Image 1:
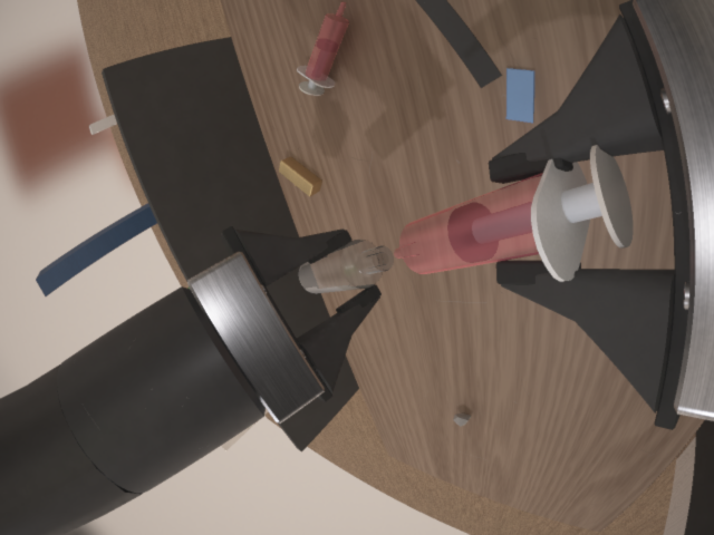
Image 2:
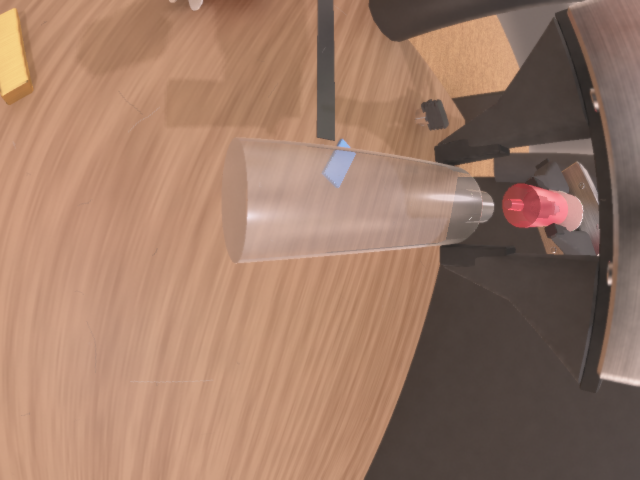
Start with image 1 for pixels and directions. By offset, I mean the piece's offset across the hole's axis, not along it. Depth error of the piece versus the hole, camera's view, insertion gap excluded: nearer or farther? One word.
nearer

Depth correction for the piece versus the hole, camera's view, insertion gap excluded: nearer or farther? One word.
farther
